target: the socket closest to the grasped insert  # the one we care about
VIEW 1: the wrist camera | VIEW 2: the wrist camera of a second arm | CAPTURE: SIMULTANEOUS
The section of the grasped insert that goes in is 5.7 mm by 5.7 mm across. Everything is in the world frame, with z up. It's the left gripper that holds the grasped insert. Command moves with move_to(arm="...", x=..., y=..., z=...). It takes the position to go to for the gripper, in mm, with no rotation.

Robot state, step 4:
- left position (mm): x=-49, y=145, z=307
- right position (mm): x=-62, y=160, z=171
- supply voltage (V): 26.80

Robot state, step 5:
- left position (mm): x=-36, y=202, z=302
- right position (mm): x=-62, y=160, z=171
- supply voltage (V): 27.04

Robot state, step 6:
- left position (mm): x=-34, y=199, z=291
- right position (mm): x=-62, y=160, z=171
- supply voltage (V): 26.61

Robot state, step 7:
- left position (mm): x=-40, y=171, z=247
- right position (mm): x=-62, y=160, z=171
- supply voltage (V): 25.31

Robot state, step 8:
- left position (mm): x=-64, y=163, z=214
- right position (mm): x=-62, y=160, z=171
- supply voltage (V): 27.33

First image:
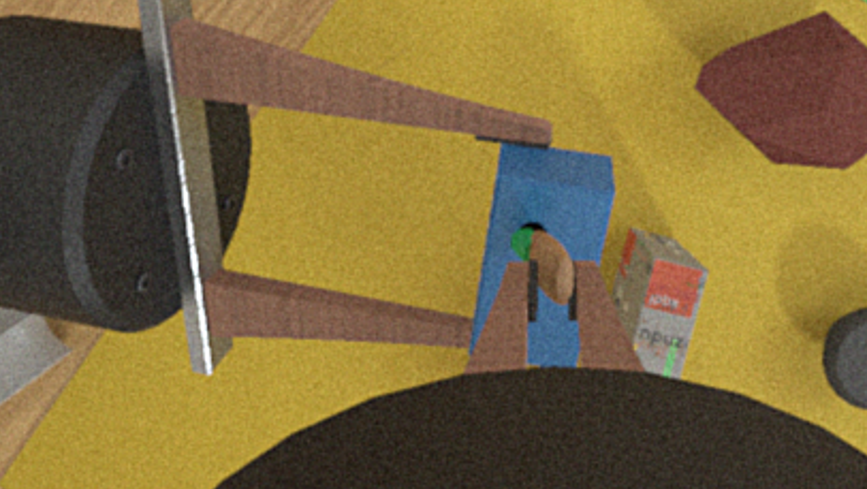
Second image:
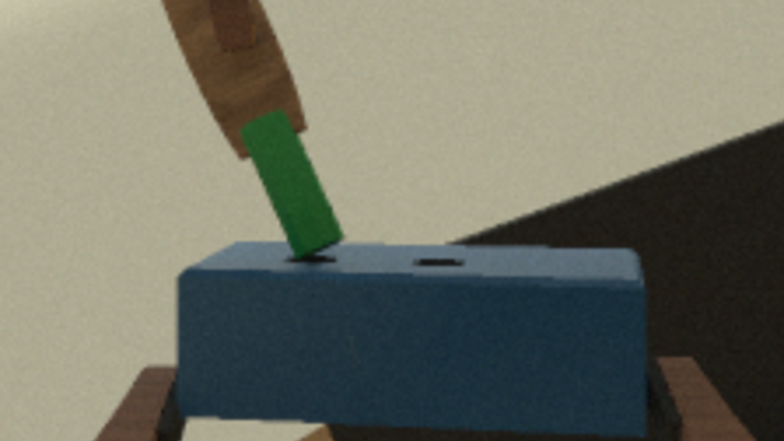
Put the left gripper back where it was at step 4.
move_to(arm="left", x=-49, y=145, z=307)
